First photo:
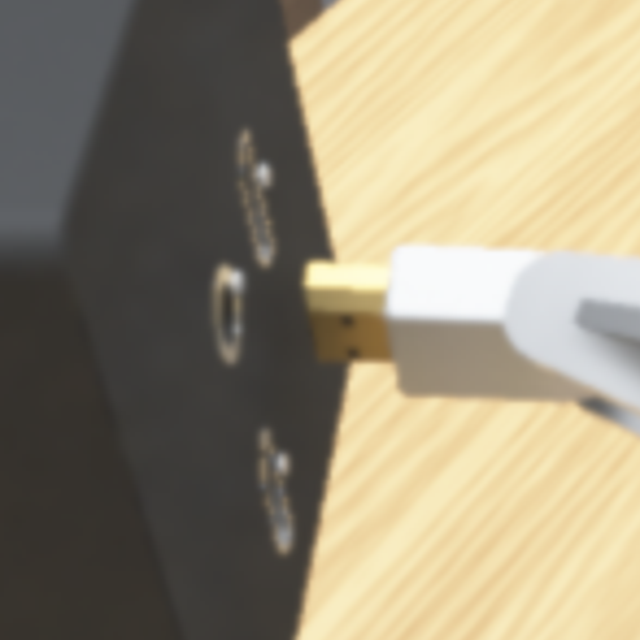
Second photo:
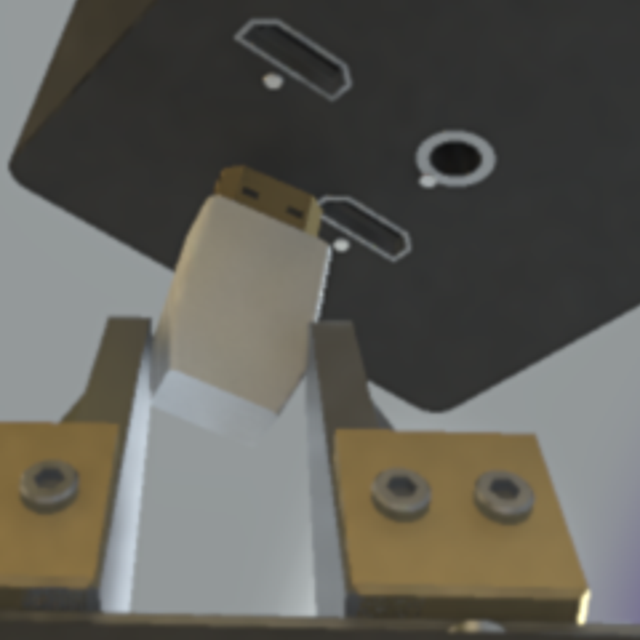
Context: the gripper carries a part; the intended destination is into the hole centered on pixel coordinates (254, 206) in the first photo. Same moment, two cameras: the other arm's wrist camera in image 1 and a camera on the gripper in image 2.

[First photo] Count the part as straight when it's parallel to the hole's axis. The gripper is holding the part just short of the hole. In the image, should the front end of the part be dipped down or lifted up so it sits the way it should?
down

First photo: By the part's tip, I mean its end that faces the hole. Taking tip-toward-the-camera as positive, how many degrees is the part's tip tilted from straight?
3 degrees

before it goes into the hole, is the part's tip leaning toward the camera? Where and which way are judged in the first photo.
yes

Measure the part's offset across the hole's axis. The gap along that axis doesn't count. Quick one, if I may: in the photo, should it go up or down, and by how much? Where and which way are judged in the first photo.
Up, 12.2 mm

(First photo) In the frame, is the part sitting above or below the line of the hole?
Below

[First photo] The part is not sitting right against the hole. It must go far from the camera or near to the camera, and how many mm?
Near to the camera, by 9.5 mm.

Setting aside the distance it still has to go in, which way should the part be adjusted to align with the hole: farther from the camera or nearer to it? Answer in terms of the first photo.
Nearer
